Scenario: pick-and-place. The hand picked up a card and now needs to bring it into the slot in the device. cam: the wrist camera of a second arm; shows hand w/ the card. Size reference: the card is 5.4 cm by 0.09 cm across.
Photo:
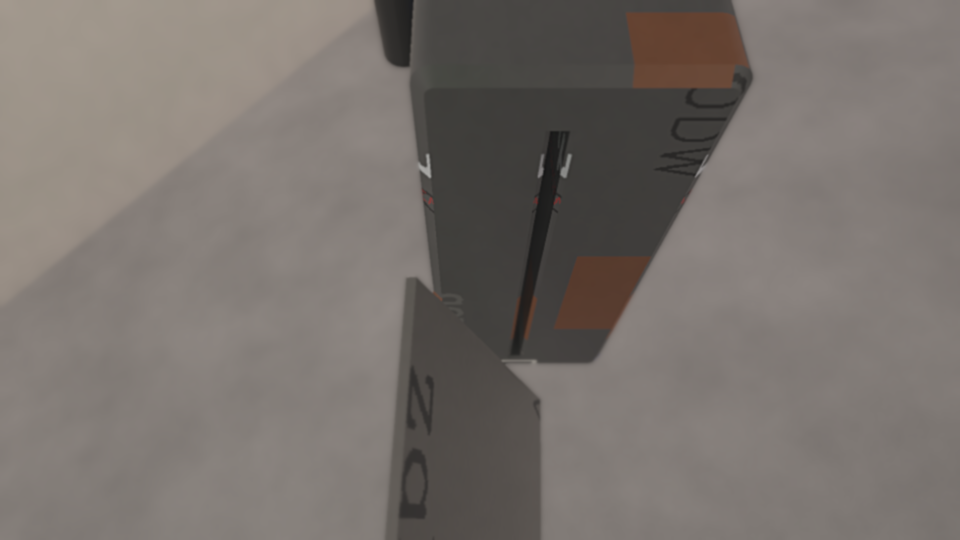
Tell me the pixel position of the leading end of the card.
[495, 356]

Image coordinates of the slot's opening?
[530, 282]

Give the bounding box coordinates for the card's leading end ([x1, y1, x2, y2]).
[412, 280, 539, 396]

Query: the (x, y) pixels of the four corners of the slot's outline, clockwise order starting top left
[549, 140], [569, 140], [520, 356], [510, 356]

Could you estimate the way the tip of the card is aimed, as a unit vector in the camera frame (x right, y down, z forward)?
[0.04, -0.93, 0.37]

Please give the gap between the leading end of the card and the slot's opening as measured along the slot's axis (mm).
8.8 mm

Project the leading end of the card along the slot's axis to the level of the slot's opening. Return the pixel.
[494, 288]

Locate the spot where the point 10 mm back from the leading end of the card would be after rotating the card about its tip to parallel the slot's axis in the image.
[497, 443]

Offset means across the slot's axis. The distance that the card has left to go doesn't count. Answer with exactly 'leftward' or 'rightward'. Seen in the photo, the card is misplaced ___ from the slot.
leftward

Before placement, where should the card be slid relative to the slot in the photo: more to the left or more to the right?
It should be slid more to the right.

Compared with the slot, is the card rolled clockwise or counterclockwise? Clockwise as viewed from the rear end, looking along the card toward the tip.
Counterclockwise

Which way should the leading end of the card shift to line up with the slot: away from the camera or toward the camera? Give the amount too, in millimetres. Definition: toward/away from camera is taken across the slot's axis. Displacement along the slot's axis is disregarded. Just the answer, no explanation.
Toward, 1.3 mm

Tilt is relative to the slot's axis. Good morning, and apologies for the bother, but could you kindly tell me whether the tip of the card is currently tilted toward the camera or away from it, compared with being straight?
Toward

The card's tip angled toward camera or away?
toward

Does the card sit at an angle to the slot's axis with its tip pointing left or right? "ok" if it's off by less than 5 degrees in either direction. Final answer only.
ok

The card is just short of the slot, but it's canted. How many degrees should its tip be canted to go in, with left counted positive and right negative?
+3°
